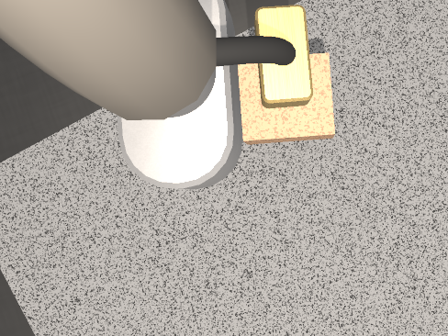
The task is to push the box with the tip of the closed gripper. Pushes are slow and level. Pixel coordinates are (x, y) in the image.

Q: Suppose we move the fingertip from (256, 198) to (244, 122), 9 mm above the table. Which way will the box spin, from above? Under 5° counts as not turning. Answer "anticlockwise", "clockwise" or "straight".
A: clockwise

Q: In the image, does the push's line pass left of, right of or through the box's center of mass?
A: Left of it

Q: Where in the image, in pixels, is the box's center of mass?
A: (286, 100)
